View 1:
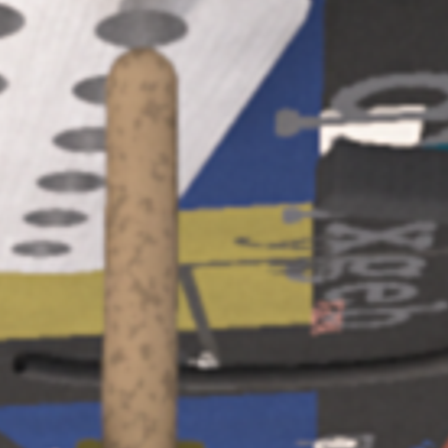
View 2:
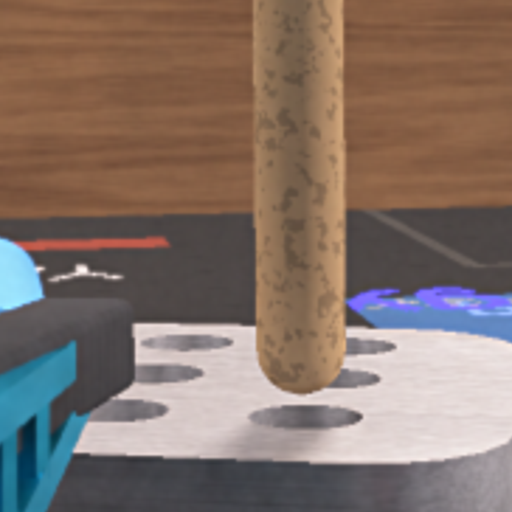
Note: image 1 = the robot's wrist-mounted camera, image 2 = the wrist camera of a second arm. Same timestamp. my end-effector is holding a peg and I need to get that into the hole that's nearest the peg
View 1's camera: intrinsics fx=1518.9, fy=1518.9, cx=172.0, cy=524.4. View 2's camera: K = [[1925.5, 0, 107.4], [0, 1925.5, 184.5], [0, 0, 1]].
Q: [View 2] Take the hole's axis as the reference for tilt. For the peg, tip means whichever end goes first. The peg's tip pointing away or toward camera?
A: toward
